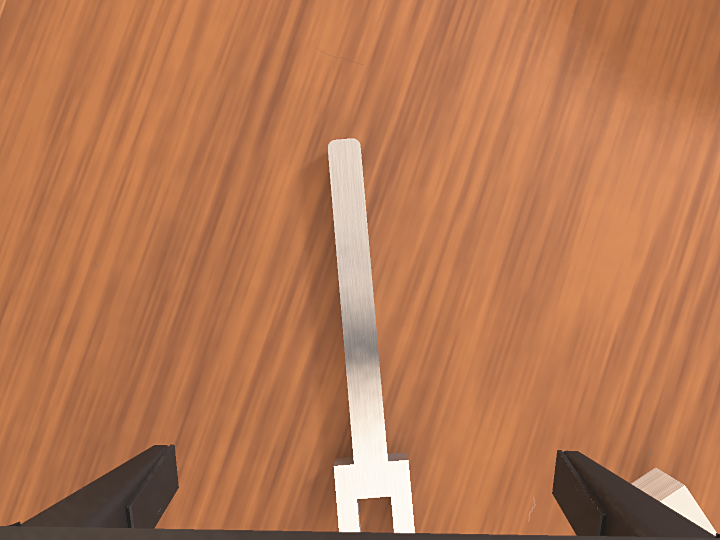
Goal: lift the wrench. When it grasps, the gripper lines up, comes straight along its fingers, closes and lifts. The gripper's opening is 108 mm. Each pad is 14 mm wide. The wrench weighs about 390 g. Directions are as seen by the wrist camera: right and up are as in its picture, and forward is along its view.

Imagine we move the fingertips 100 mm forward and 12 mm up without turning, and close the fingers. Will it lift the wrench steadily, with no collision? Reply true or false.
false

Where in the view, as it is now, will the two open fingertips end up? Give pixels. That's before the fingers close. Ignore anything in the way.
(259, 355) and (467, 357)
